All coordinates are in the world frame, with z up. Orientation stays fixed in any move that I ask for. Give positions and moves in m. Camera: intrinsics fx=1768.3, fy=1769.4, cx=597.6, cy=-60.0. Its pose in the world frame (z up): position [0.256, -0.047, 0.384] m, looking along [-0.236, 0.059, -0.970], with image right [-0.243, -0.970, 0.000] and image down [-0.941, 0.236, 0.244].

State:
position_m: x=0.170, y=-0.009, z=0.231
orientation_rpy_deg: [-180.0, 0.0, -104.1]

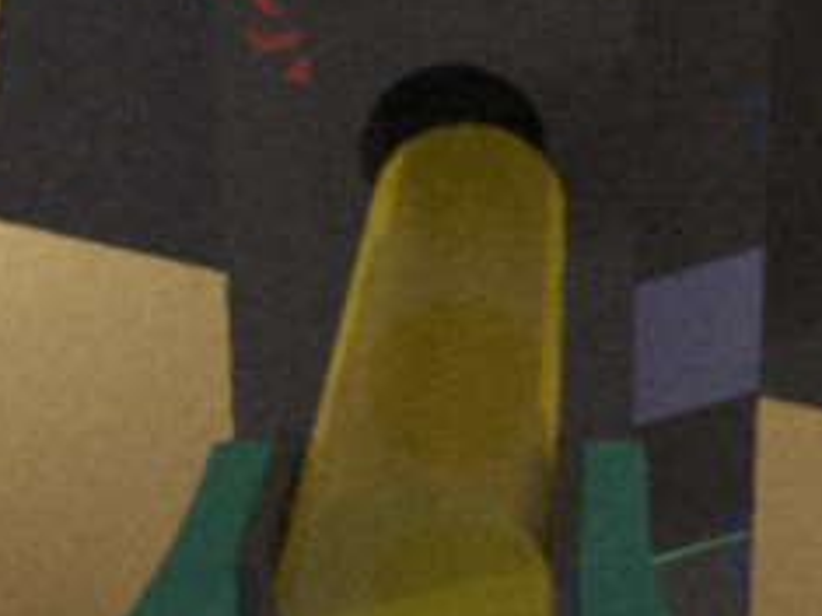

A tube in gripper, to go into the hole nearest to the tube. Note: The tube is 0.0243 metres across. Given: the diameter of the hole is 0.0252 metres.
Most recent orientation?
[-180.0, 0.0, -104.1]
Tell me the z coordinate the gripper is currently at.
0.231
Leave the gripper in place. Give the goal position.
x=0.170, y=-0.009, z=0.231
